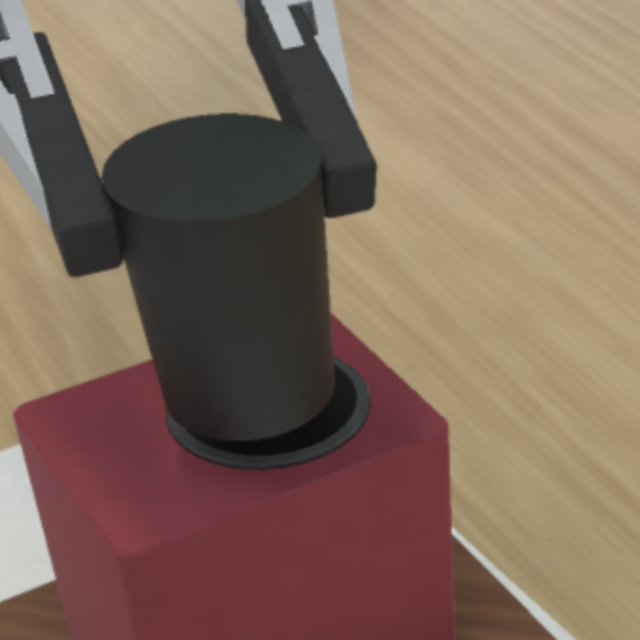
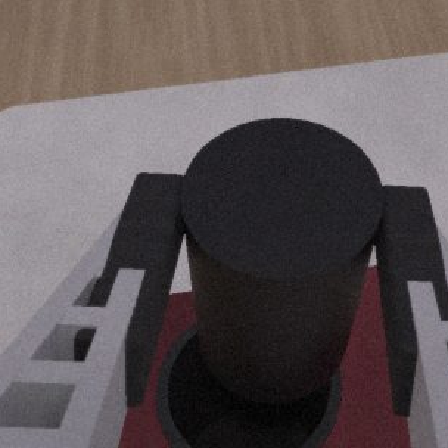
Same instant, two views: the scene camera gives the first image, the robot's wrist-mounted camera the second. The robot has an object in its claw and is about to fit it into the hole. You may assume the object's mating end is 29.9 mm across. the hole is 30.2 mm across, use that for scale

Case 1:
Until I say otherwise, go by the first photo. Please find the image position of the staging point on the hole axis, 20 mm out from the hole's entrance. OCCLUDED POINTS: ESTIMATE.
[255, 301]
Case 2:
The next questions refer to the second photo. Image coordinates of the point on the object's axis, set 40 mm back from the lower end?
[283, 193]
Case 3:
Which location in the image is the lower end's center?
[274, 330]
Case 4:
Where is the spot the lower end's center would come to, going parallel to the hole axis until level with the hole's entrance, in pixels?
[274, 352]
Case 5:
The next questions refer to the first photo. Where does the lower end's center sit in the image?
[249, 387]
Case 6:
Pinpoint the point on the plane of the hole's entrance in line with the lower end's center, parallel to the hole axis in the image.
[255, 427]
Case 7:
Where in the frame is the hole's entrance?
[268, 401]
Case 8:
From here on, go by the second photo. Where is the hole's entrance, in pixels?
[249, 383]
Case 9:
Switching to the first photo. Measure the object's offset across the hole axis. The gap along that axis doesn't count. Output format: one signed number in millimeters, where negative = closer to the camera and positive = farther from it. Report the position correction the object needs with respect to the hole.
6.9
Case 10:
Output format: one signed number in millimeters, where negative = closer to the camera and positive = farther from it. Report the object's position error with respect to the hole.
-6.9
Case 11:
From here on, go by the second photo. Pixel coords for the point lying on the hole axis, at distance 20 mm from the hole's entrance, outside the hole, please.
[248, 325]
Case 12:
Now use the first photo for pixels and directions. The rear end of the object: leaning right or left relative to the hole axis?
left
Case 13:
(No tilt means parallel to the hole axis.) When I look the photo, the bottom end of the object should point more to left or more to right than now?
left
